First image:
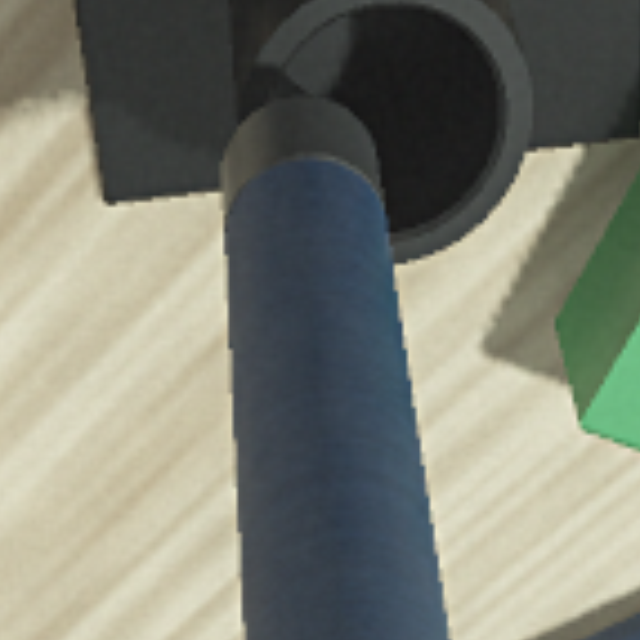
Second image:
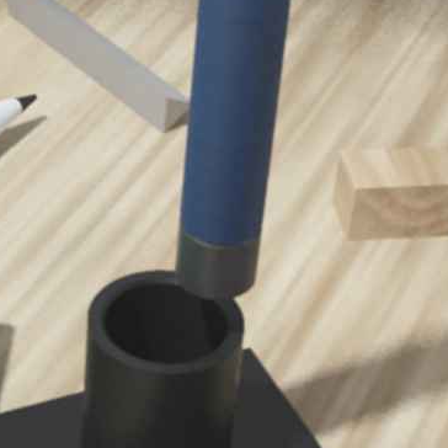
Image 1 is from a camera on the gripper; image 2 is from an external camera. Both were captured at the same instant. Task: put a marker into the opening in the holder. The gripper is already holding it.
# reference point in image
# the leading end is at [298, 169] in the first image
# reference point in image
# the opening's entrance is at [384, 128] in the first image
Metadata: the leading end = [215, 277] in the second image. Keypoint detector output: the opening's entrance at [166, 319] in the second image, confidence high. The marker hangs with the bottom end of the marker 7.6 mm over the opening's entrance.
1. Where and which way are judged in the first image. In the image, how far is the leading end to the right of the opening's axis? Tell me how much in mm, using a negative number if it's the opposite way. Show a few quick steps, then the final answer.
Leading end at [298, 169], opening at [384, 128]
Gap along the axis ≈ 7.6 mm
Pushed straight in, it lands at [294, 131]
Its miss has a component of 89.5 px to the left
Scale that way ≈ 10.88 px/mm
Offset = 89.5 / 10.88 = 8.2 mm
Answer: -8.2
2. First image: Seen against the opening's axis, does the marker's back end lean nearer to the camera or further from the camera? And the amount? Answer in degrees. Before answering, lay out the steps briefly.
If it were straight, the marker would be seen about 26° from end-on
It's seen about 26° from end-on
Its back end leans 26 - 26 = 0°
Answer: 0°
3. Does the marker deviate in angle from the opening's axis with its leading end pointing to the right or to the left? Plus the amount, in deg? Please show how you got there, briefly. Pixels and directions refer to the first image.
Leading end at [298, 169]
50 mm back along its center line: [329, 479]
If it were straight, that would be at [329, 479]
The difference has a component of 0.0 px to the right
At about 13.4 px/mm, that's 0.0 / 13.4 = 0.0 mm
Its back end leans asin(0.0 / 50) = 0° that way
Answer: 0°
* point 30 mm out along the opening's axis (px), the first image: [410, 290]
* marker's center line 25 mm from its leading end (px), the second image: [227, 159]
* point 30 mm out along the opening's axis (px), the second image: [178, 179]
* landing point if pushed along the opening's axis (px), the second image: [211, 311]
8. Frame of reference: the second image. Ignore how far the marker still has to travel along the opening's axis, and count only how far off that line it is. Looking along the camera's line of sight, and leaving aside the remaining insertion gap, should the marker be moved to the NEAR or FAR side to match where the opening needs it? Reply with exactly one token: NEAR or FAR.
NEAR
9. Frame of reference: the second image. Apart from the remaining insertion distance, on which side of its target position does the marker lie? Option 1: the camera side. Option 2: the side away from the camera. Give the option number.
2
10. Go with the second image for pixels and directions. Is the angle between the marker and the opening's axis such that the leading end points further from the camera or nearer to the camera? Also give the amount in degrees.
0°
